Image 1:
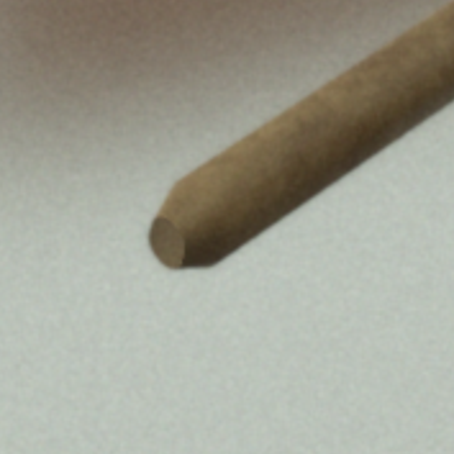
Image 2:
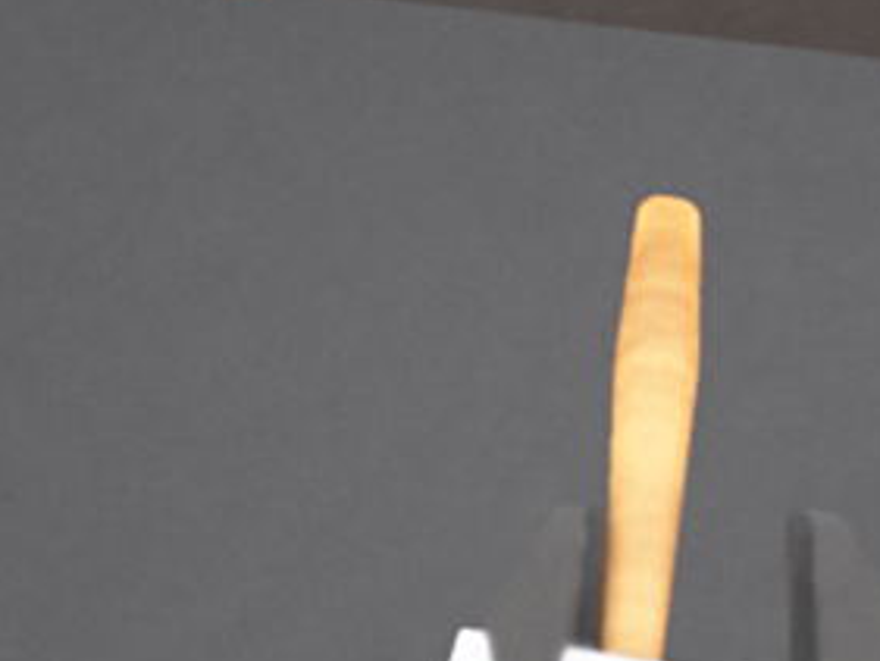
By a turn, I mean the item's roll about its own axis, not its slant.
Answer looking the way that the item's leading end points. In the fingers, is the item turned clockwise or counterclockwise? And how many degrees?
12° clockwise
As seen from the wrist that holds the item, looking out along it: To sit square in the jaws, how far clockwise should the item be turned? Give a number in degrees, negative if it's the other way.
-12
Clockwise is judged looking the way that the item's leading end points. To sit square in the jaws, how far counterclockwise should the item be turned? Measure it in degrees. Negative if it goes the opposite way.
12
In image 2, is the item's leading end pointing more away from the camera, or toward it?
away
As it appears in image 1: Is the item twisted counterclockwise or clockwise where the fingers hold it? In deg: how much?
12° counterclockwise
